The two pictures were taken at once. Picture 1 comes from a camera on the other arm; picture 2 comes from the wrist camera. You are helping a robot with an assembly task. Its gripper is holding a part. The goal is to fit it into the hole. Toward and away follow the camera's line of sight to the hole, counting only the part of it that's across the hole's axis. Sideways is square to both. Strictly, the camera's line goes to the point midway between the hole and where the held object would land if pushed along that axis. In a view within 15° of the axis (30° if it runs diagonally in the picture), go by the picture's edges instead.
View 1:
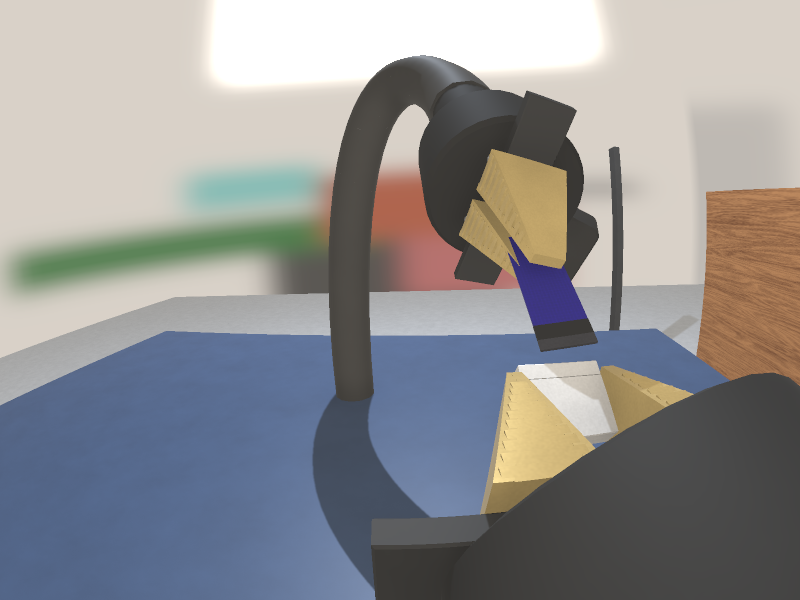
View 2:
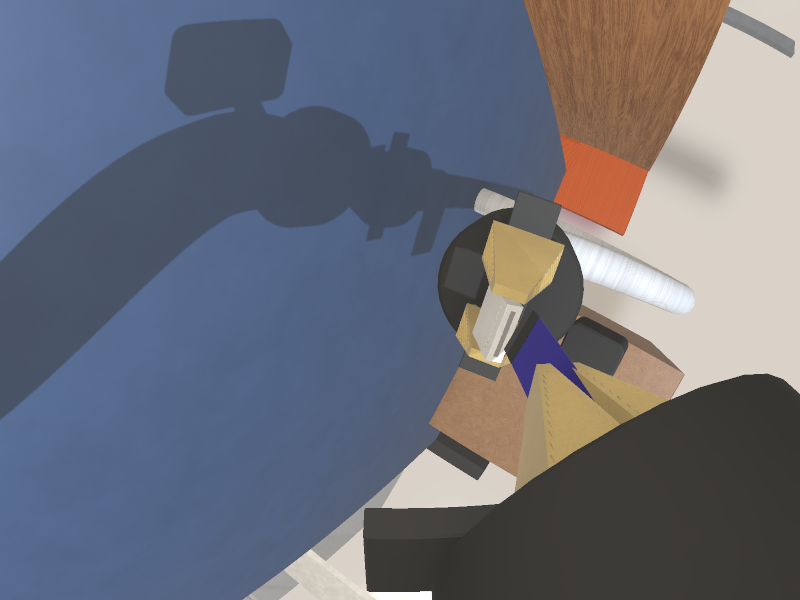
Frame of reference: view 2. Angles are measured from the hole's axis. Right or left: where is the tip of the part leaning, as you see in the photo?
right

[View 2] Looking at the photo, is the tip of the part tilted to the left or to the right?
To the right.

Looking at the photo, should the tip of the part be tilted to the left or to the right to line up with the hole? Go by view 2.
To the left.

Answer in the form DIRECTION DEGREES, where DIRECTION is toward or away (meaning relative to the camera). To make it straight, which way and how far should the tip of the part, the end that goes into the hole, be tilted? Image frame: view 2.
toward 2

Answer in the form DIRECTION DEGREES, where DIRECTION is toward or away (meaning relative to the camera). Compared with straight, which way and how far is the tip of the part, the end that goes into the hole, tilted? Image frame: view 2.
away 2

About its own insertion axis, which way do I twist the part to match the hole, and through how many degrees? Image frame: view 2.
Counterclockwise, through 9 degrees.

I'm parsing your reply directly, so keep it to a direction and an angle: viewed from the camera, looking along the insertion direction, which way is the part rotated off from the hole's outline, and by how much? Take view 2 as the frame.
clockwise 9°

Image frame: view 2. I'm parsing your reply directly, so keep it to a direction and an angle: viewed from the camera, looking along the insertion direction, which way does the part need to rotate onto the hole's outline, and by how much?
counterclockwise 9°

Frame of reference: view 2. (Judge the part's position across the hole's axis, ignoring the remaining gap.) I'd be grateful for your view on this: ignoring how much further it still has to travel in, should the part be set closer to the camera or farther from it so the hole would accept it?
farther

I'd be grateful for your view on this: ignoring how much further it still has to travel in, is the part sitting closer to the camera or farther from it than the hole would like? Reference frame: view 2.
closer

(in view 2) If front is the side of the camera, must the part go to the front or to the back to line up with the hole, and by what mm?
To the back, 5.0 mm.

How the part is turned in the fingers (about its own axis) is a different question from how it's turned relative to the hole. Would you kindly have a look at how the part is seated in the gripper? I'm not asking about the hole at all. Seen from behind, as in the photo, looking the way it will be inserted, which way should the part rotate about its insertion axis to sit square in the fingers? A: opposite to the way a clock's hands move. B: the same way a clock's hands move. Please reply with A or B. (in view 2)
A

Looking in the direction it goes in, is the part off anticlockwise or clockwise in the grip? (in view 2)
clockwise

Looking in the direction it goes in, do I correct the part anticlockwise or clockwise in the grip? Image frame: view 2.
anticlockwise

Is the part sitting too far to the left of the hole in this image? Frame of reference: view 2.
No

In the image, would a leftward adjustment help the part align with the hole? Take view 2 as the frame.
Yes
